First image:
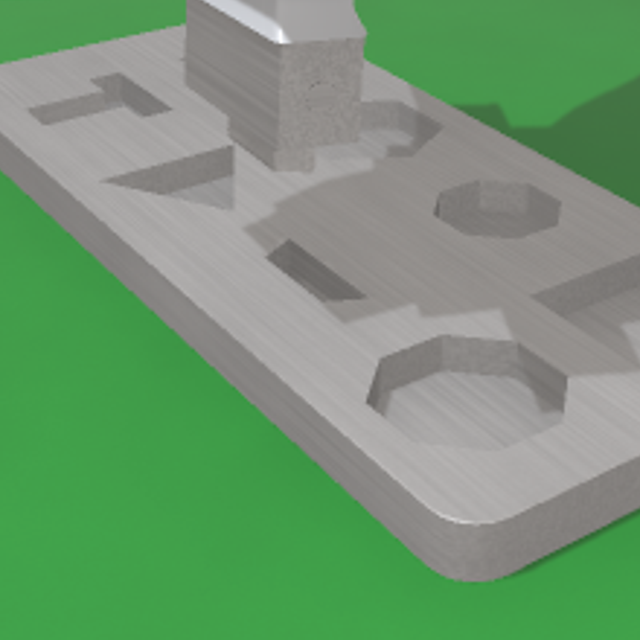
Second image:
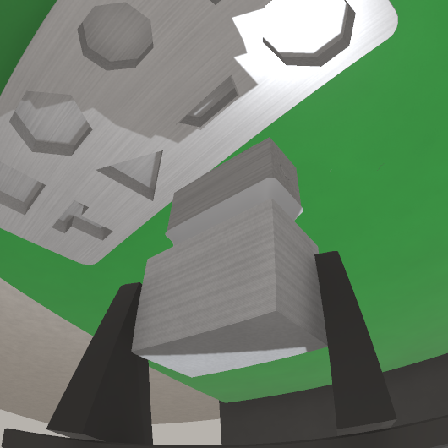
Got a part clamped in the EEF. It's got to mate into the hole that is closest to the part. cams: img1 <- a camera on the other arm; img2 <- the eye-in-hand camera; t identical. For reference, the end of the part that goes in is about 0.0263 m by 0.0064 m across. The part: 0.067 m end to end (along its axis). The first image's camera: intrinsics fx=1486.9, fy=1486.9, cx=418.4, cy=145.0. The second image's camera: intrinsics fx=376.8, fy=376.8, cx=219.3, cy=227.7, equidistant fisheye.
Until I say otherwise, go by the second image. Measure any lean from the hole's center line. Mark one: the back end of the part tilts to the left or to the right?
left
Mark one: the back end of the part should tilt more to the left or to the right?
right
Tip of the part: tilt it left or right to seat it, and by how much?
Left by 6°
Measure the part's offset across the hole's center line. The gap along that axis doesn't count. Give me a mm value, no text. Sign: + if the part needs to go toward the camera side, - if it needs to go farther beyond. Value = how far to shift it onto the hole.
7.0
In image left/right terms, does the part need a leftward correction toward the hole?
Yes
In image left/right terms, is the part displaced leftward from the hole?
No
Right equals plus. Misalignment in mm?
6.0 mm
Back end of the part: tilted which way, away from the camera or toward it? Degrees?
Toward the camera, 3°
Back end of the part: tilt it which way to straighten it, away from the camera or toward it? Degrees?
Away from the camera, 3°
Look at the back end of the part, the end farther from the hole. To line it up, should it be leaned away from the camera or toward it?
Away
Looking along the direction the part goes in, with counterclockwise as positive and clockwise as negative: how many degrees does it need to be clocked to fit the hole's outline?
6°
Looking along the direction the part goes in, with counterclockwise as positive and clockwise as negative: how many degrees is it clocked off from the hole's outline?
-6°
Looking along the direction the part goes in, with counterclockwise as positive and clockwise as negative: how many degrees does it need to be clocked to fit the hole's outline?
6°
